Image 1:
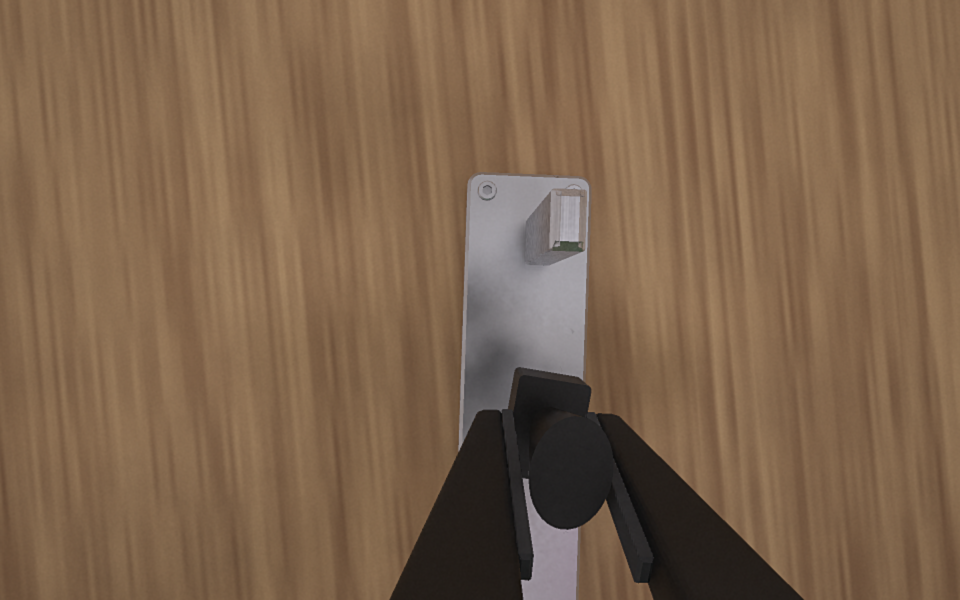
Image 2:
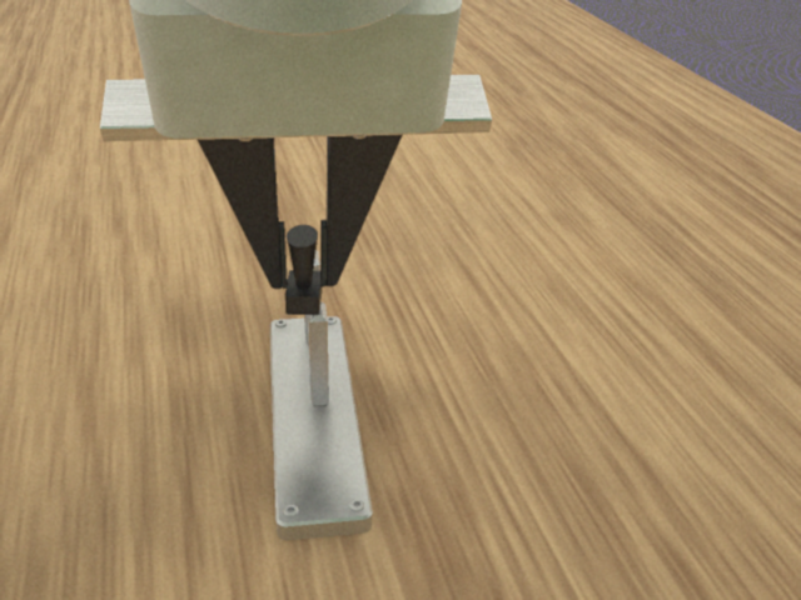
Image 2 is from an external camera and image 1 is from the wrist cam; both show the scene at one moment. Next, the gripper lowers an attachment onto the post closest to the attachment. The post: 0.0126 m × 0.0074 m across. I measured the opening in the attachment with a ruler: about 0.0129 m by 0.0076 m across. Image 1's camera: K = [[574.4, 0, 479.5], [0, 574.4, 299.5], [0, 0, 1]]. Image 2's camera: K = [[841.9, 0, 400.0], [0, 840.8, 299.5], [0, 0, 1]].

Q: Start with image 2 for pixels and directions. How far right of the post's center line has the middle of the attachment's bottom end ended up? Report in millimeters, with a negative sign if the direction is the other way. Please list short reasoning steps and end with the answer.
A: Leading end at (304,301), post at (317,309)
Gap along the axis ≈ 1.1 mm
Pushed straight on, it lands at (304,303)
Its miss has a component of 12.5 px left
Scale that way ≈ 2.51 px/mm
Offset = 12.5 / 2.51 = 5.0 mm
Answer: -5.0
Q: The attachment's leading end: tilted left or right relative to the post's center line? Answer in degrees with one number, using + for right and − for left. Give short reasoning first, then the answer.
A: Leading end at (304,301)
30 mm back along its center line: (302,237)
If it were straight, that would be at (302,235)
The difference has a component of 0.3 px right
At about 2.64 px/mm, that's 0.3 / 2.64 = 0.1 mm
Its rear end leans asin(0.1 / 30) = 0° that way
Answer: 0
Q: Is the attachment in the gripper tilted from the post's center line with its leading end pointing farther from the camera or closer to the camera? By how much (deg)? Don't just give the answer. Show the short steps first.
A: Leading end at (304,301)
30 mm back along its center line: (302,237)
If it were straight, that would be at (302,235)
The difference has a component of 2.0 px closer to the camera
At about 1.26 px/mm, that's 2.0 / 1.26 = 1.6 mm
Its rear end leans asin(1.6 / 30) = 3° that way, so its leading end points farther from the camera
Answer: Farther, 3°
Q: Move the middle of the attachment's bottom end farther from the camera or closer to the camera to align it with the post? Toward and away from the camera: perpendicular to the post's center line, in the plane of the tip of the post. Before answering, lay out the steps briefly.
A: Image 2: leading end at (304,301), post at (317,309)
Image 1: leading end at (540,418), post at (562,439)
Let g be the gap along the axis, d the offset away from image 2's camera, and s the offset to the right in image 2
s ≈ -5.0 mm
In image 2 it looks 3.2 mm out along the axis: 0.83 g + 0.55 d = 3.2
In image 1 it looks -5.8 mm out along the axis: 0.29 g - 0.71 d + 0.64 s = -5.8
Solving: g = 1.1 mm, d = 4.1 mm
Answer: Closer
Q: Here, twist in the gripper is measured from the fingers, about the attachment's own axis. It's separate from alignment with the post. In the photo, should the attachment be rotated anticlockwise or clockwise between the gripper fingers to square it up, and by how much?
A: It should be rotated 7° anticlockwise between the fingers.
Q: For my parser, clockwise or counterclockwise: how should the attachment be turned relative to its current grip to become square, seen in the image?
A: counterclockwise
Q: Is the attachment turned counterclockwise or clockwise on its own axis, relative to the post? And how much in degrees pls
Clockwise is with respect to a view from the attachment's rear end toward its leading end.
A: Clockwise, 8°
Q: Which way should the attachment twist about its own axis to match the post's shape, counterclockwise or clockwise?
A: Counterclockwise
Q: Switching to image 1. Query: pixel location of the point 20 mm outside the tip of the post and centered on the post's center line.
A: (585,468)
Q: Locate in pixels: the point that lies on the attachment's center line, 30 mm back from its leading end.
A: (569,470)
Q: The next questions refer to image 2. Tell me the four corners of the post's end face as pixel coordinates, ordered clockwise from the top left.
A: (309,302), (323,301), (325,316), (310,317)
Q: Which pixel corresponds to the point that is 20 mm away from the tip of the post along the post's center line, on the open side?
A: (316,266)
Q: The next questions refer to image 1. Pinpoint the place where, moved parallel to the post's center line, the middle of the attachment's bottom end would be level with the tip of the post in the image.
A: (539,416)
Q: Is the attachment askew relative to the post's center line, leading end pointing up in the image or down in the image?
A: Up
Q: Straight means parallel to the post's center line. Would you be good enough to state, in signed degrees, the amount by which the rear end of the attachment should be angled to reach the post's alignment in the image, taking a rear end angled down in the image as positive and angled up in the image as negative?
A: -3°
